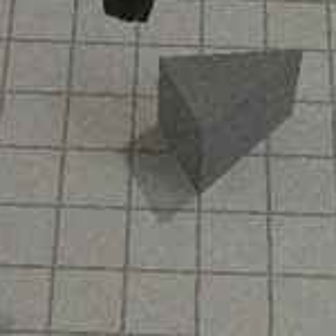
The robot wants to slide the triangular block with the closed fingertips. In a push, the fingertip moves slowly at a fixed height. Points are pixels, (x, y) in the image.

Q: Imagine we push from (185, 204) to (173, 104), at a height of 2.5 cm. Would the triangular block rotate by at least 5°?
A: Yes
